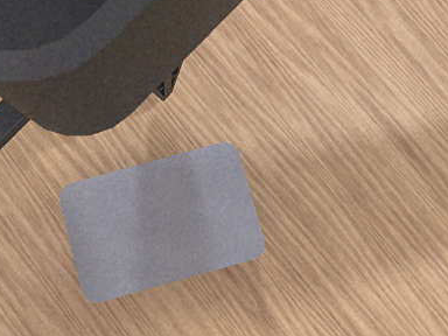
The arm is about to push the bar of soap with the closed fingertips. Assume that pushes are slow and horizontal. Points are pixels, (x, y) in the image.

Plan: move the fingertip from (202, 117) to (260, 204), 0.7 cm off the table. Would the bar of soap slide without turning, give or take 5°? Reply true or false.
false

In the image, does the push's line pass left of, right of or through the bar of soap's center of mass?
Right of it

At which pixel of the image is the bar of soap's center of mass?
(162, 221)

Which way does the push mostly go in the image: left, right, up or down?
down
